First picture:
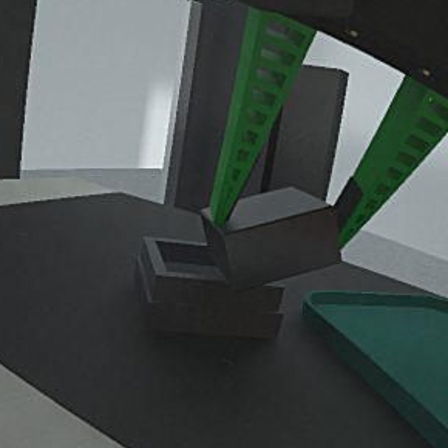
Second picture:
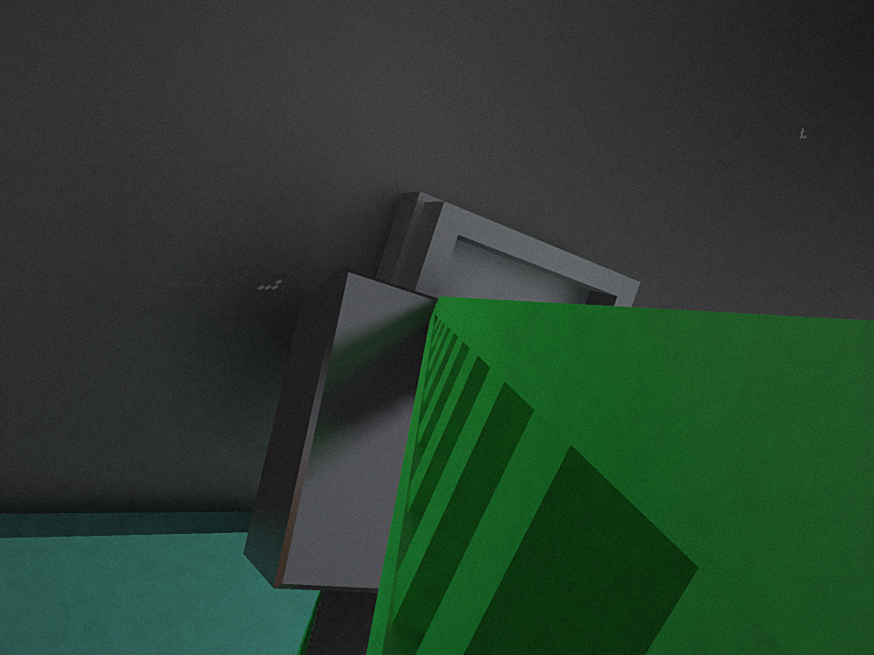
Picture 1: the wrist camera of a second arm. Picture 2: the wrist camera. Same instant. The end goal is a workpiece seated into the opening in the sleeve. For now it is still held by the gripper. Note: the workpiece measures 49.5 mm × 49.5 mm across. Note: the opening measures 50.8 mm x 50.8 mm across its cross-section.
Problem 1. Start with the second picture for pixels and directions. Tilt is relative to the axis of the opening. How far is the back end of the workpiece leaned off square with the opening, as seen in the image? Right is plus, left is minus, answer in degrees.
9°

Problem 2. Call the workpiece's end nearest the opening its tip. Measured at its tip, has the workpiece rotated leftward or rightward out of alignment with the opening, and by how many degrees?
Leftward, 9°

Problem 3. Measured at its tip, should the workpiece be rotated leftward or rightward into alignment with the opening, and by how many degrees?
Rightward, 9°

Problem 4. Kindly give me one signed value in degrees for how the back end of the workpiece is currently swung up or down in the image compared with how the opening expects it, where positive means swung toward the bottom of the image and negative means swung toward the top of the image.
-20°

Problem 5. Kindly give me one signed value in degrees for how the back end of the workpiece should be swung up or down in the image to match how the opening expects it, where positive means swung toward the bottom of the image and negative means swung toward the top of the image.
+20°

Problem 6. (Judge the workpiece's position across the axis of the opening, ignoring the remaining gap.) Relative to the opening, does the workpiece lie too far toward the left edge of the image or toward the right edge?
It lies too far toward the left edge.

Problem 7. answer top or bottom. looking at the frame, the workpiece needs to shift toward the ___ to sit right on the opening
top

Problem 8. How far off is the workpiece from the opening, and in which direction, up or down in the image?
10 mm down
